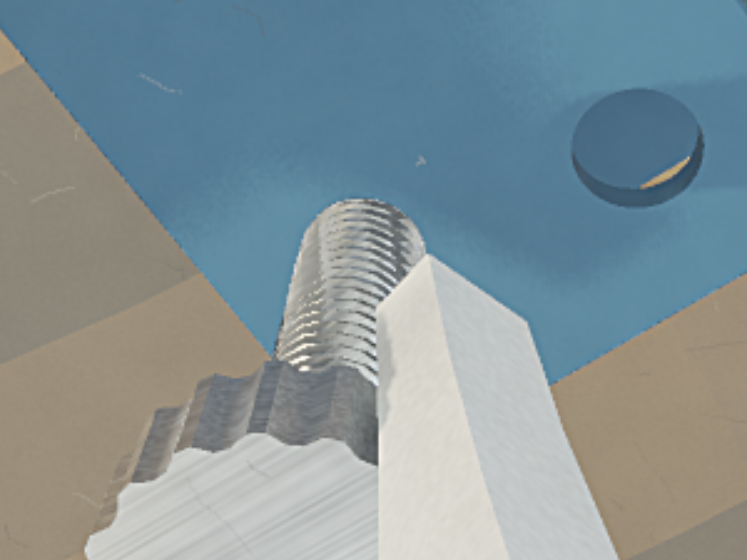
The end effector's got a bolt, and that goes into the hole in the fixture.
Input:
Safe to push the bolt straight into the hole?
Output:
No. Tilt the bolt's rear end 2° right, pivoting on its leading end. Shift the bolt 27.1 mm right and 0.5 mm toward the camera. Then guide it straight in.
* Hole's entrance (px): (637, 149)
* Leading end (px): (364, 251)
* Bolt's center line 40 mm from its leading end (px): (316, 496)
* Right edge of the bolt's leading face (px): (425, 250)
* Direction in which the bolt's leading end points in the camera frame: [0.12, -0.31, 0.94]
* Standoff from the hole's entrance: 18.9 mm
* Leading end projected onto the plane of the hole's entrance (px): (373, 165)
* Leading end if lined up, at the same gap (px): (656, 235)
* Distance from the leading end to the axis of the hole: 27.1 mm
